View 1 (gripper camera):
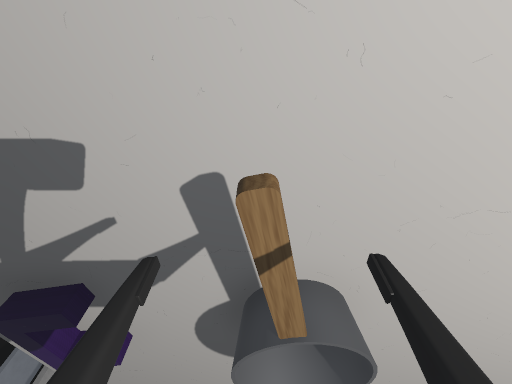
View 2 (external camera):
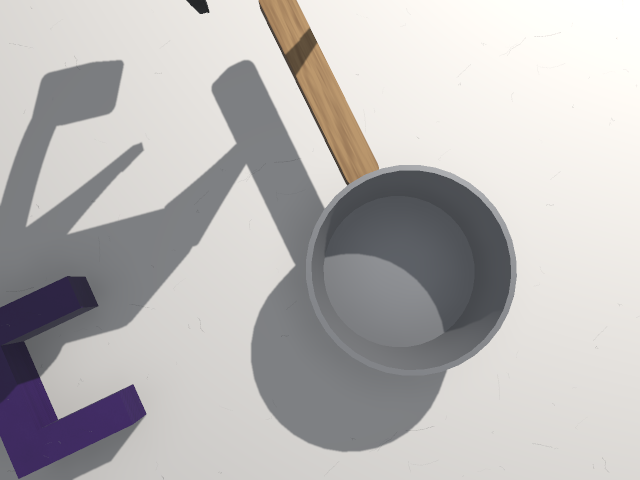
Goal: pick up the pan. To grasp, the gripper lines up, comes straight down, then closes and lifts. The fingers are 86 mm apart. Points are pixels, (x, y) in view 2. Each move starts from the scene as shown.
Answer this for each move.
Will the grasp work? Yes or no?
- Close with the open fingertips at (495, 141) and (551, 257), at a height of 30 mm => No
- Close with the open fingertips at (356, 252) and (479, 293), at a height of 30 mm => No
